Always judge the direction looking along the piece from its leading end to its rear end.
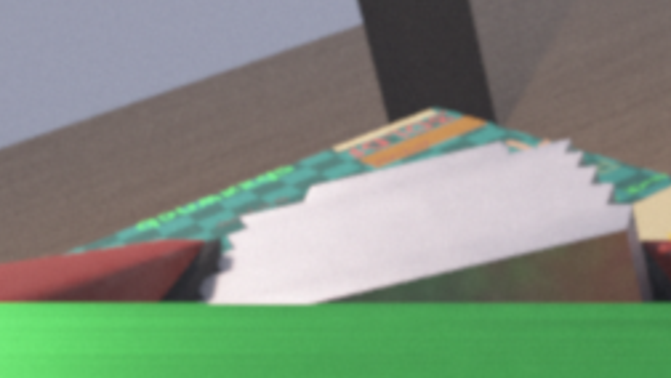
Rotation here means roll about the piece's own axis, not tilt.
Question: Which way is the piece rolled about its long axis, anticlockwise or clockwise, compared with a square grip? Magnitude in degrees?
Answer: clockwise, 13.5°
